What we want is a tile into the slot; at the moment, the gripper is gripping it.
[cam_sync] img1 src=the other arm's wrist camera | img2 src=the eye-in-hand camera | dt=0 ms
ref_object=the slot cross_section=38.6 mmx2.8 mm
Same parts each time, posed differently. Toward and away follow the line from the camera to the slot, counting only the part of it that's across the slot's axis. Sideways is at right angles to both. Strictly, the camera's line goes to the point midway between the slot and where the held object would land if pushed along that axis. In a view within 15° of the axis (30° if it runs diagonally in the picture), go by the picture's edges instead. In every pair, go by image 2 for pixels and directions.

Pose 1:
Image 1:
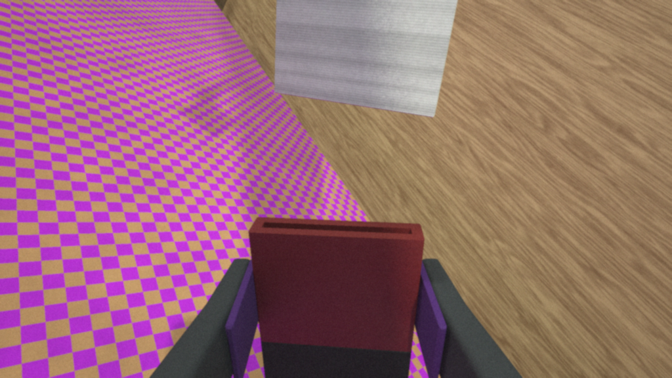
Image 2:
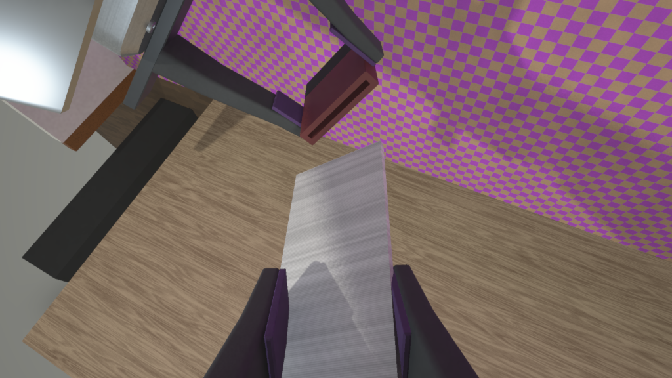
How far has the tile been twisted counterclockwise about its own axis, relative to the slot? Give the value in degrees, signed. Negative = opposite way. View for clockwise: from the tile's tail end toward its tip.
-17
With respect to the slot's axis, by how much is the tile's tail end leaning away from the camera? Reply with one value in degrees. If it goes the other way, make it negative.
+5
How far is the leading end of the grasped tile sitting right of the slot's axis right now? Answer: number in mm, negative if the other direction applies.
0.0
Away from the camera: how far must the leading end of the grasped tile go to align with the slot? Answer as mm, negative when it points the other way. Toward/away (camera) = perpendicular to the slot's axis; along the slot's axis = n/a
-4.1

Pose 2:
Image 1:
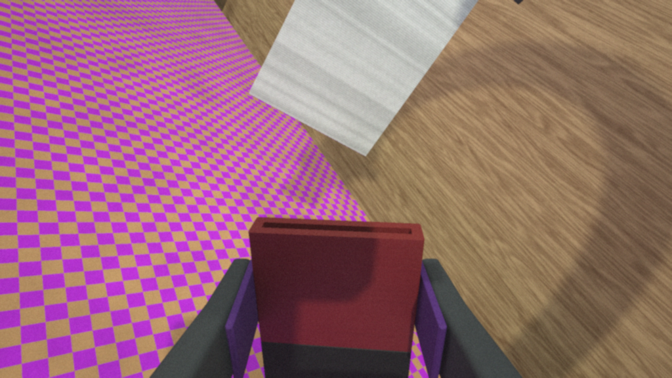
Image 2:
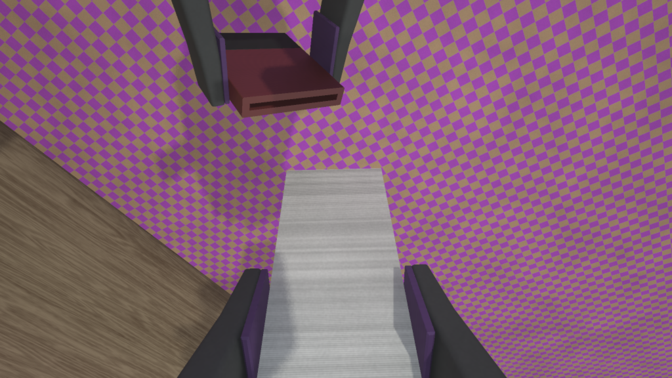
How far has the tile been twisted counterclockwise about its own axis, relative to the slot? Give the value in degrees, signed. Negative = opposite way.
+13
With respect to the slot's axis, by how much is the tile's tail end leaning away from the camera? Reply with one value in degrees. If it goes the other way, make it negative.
-25
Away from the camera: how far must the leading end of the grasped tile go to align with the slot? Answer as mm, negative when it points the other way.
-21.4
